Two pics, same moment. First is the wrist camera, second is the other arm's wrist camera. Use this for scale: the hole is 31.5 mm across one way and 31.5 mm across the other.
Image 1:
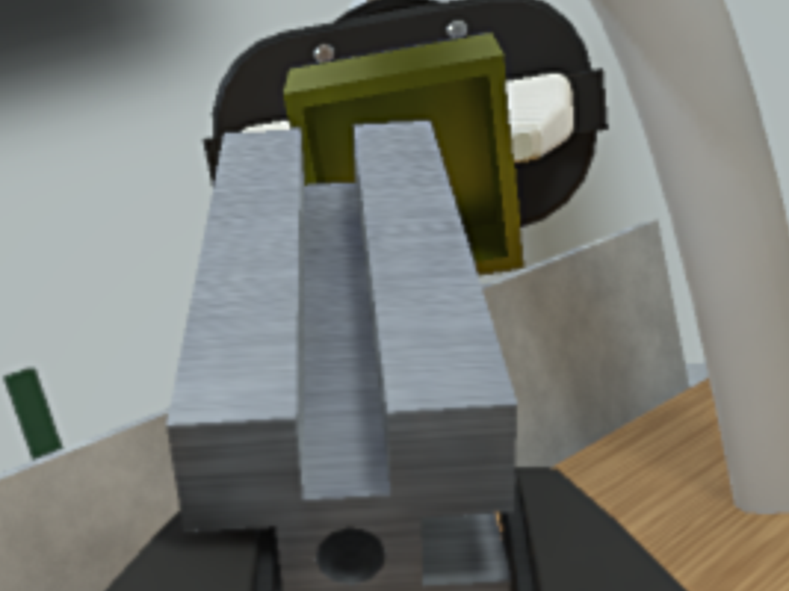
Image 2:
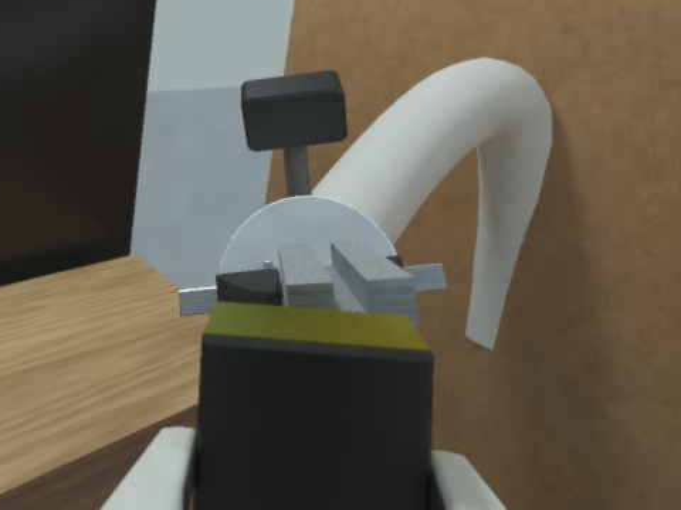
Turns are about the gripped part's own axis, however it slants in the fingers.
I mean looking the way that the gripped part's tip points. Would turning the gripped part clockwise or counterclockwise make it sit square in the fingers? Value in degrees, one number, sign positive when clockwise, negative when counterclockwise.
+3
